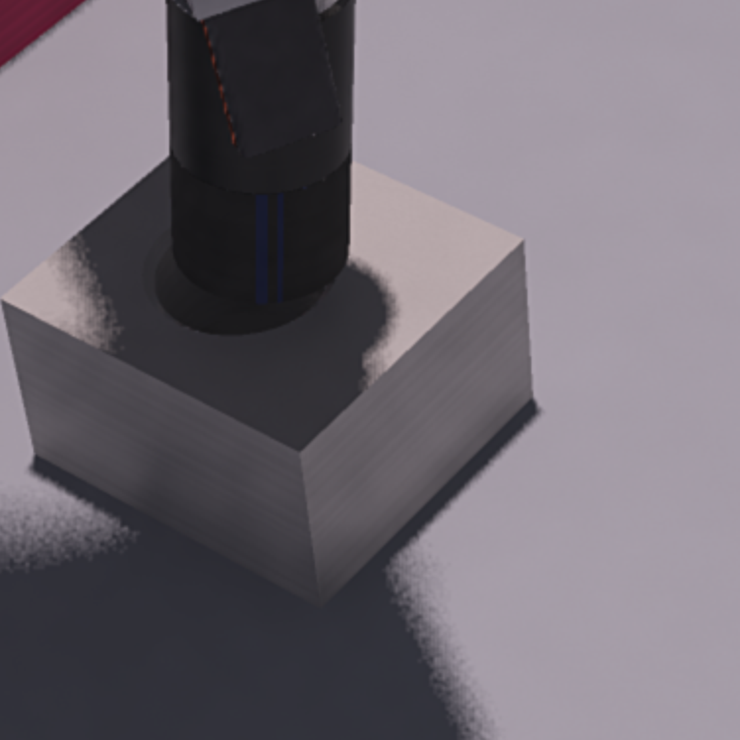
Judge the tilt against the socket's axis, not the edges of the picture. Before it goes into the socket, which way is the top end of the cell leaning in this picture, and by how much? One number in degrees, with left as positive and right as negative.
-6°

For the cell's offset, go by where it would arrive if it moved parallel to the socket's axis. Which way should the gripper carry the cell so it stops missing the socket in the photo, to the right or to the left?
It should carry it to the left.

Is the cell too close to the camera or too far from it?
Too close

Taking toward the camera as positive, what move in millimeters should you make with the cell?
-9.0 mm

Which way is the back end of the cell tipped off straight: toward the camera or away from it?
The back end is tipped away from the camera.

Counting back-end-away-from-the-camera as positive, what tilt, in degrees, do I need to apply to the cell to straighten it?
-2 degrees
